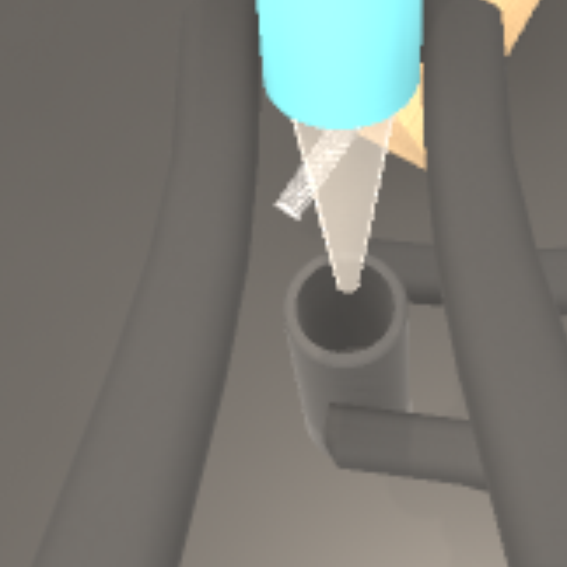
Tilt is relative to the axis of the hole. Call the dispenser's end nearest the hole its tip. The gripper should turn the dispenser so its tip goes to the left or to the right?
So the tip goes to the right.
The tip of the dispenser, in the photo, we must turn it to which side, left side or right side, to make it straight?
right
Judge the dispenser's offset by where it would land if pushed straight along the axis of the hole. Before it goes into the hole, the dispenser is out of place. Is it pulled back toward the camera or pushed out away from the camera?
Pulled back
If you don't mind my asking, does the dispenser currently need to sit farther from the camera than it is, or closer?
farther
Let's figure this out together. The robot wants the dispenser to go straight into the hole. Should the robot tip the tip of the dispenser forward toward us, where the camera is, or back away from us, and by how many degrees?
Back away from us, 16 degrees.
